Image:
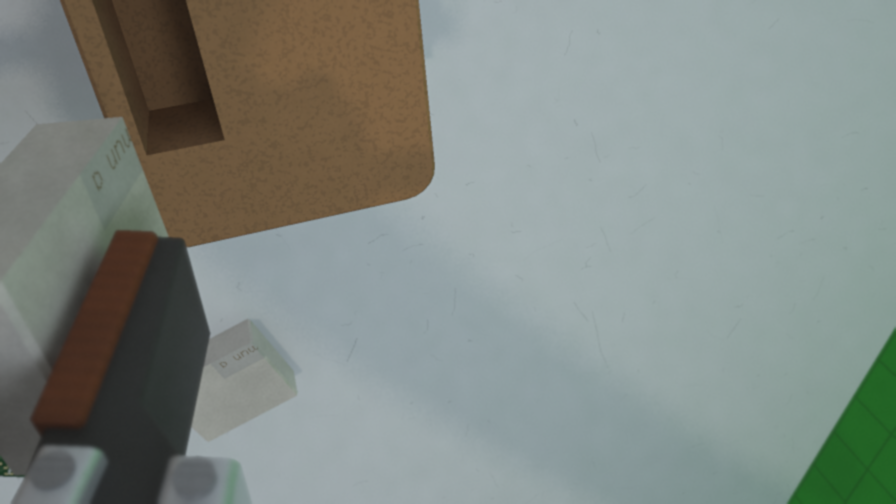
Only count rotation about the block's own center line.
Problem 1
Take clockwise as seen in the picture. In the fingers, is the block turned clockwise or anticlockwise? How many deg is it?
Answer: anticlockwise, 8.3°
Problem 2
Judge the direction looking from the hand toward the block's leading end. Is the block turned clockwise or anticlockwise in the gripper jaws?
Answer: anticlockwise
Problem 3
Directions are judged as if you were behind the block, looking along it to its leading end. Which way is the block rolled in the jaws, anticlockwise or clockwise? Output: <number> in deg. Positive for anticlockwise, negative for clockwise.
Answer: 8.3
